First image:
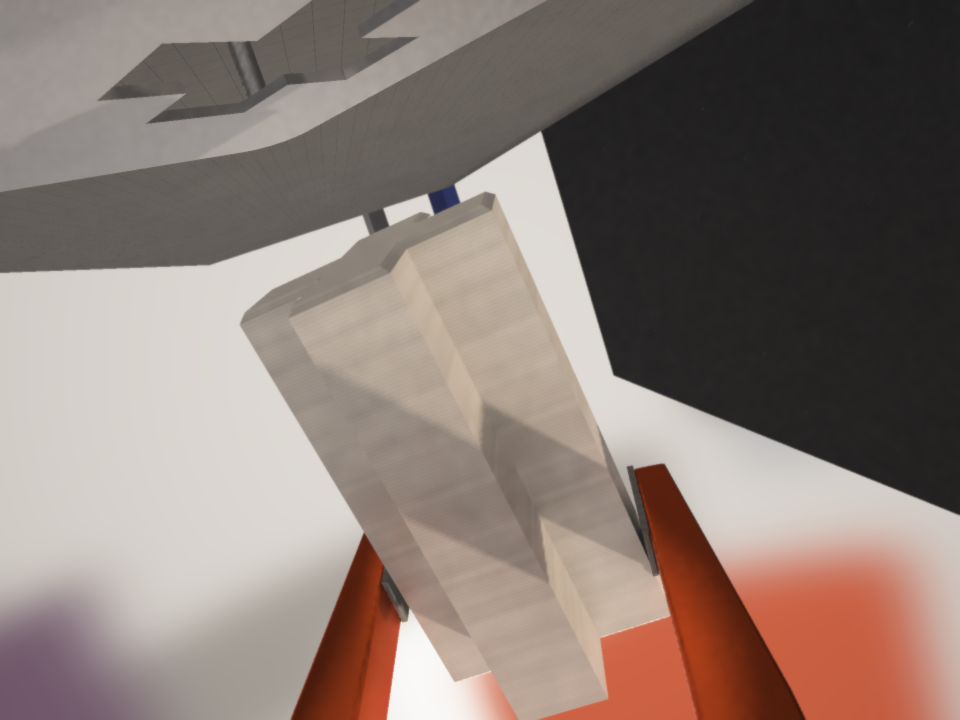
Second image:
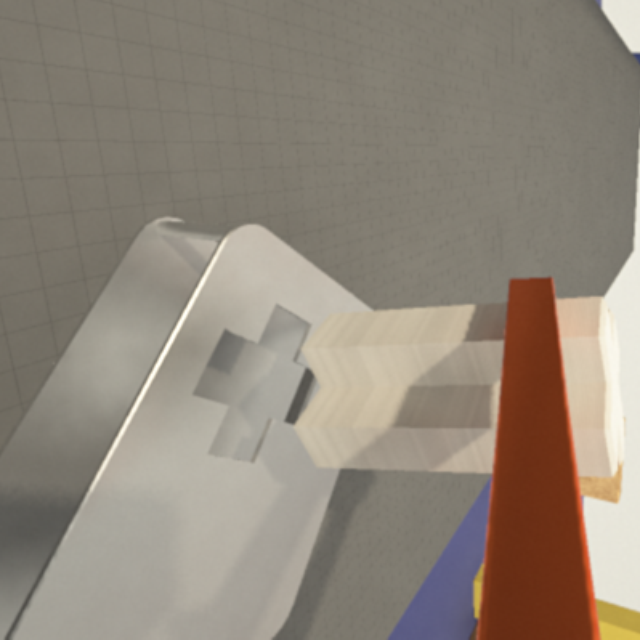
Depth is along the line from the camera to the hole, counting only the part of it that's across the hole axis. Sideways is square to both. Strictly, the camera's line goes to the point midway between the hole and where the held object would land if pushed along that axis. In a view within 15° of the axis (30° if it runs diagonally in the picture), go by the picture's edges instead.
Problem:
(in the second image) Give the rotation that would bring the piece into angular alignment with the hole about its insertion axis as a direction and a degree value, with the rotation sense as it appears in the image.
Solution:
anticlockwise 31 deg
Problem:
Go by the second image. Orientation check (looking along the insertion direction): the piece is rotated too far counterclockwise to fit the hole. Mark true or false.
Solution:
False
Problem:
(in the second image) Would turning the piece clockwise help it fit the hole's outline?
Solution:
No.
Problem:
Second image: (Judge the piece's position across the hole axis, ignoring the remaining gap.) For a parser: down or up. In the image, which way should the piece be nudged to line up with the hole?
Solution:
down
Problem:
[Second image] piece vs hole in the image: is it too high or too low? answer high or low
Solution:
high
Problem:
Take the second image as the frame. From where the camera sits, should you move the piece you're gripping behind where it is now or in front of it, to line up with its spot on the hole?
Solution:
Behind
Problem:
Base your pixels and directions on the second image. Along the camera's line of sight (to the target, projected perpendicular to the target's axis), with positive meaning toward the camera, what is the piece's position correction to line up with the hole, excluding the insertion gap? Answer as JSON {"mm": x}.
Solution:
{"mm": -2.6}
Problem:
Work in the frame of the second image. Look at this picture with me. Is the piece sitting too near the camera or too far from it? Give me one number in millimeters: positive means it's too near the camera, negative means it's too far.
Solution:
+2.6 mm
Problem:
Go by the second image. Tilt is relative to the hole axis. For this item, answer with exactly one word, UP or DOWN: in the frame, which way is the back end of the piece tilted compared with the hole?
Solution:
UP
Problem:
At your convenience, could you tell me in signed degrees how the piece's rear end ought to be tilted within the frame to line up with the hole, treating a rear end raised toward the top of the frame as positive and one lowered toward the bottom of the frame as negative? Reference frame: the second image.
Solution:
-10°
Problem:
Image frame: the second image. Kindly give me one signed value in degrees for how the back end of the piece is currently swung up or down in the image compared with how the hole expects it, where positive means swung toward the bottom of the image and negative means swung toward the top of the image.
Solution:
-10°
